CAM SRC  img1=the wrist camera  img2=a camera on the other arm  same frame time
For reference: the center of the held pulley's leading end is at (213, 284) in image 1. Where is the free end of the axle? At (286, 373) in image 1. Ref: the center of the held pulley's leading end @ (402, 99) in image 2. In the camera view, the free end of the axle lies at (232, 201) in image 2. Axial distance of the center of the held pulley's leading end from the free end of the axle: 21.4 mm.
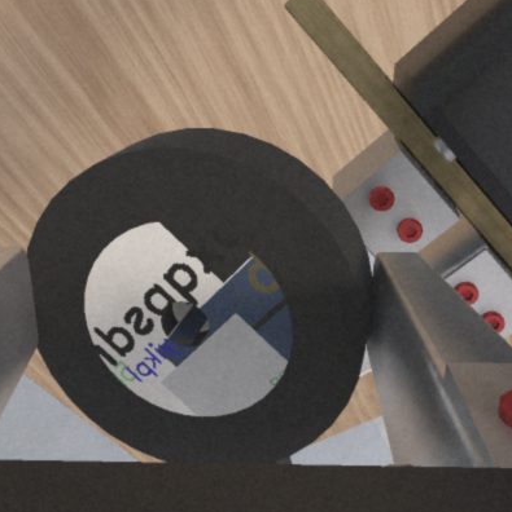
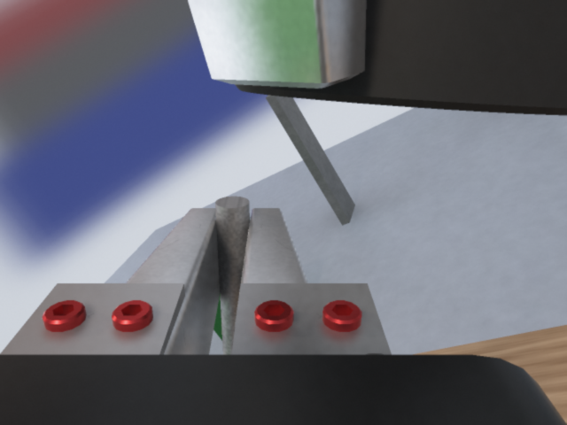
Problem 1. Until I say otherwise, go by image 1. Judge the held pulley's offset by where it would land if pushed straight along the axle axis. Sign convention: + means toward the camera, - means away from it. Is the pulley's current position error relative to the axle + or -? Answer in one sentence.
The error is +.
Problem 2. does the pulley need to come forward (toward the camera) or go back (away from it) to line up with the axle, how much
back, 25.1 mm
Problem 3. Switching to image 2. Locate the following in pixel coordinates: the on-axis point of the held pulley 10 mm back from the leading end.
(411, 30)
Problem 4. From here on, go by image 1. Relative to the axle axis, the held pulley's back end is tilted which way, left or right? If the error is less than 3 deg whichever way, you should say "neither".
left
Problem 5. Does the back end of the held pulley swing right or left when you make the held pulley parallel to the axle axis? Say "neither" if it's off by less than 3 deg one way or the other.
right
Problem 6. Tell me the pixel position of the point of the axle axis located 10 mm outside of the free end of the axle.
(281, 400)
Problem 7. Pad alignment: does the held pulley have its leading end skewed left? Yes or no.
no
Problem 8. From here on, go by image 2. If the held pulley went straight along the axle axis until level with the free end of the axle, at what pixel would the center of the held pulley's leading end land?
(389, 226)
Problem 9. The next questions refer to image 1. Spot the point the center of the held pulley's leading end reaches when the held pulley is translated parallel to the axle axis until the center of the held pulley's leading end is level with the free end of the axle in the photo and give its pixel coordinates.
(235, 240)
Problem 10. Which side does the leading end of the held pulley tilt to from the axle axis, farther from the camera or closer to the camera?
closer
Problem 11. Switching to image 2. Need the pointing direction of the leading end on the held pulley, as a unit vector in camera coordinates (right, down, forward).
[-0.06, 0.96, 0.28]
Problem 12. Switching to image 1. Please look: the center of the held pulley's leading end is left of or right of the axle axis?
left
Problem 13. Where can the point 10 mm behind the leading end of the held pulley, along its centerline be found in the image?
(194, 311)
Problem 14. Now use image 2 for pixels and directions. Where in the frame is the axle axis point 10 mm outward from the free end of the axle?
(230, 152)
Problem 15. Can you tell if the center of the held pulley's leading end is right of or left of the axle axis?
right
